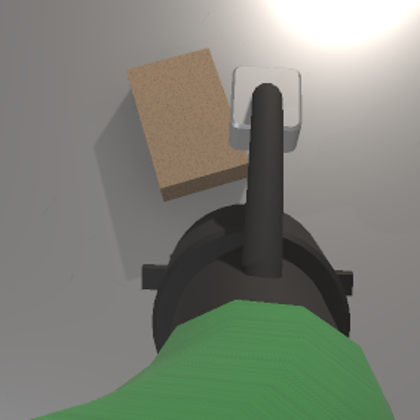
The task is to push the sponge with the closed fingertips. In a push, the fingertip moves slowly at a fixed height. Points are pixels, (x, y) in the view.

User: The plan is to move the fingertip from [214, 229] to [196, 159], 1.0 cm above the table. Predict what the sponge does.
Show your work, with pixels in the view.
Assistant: In the view, it goes mostly up.
The center of mass is at [186, 123].
The push's line passes through the center of mass.
Pushing up, through the center of mass, slides it with almost no turn.
Answer: It slides along with almost no turn.
